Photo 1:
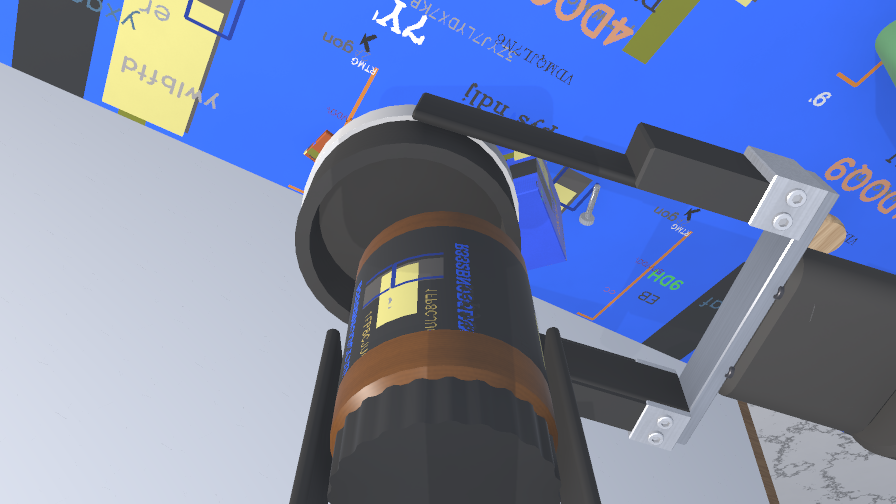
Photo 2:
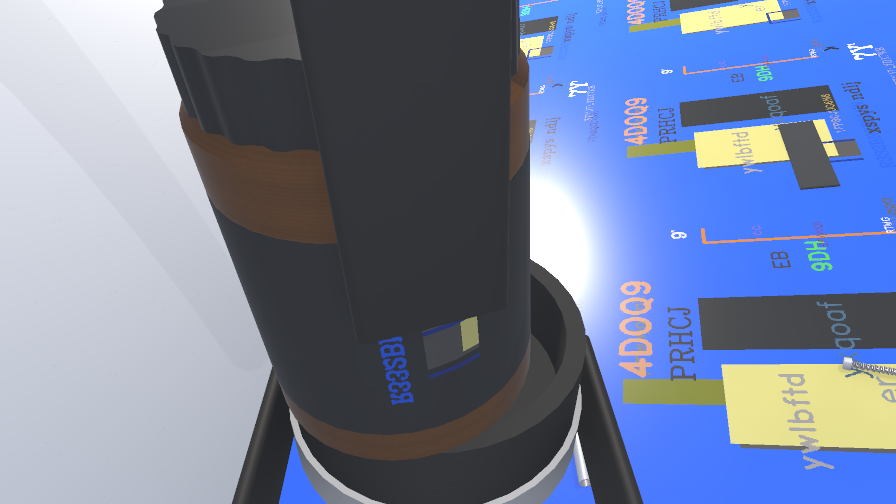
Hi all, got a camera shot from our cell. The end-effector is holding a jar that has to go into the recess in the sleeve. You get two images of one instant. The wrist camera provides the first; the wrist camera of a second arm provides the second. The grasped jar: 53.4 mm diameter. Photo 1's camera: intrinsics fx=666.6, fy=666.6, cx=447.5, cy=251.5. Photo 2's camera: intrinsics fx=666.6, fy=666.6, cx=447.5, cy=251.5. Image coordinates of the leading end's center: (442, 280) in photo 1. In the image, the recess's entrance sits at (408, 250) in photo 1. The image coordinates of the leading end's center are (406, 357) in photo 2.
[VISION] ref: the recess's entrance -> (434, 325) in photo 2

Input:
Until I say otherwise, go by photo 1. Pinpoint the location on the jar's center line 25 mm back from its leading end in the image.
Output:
(442, 333)
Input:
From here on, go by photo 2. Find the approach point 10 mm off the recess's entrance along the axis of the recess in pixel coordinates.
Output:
(434, 293)
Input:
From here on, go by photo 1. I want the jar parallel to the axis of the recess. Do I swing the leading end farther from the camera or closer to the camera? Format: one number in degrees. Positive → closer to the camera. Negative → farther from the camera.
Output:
-5
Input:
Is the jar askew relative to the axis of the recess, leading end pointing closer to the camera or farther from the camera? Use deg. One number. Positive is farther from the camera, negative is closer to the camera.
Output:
-5
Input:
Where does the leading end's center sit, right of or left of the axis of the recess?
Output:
Right
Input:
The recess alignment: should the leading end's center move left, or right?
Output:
Left
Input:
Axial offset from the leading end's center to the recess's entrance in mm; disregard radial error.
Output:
2.9 mm
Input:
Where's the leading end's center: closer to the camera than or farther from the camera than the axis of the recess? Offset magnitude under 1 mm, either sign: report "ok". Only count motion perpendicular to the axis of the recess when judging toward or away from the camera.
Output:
Farther
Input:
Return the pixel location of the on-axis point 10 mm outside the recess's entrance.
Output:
(407, 266)
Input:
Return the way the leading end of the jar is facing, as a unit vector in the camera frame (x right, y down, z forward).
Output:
[-0.01, -0.56, 0.83]
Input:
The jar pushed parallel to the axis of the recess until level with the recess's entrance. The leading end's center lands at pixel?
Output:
(442, 275)
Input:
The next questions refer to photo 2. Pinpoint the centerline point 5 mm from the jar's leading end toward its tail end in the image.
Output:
(403, 341)
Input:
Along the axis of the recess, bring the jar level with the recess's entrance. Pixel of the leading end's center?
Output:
(407, 366)
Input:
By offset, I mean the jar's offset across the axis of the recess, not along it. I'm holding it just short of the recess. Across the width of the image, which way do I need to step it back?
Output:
To the right.
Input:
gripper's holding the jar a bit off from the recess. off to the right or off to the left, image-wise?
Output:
to the left
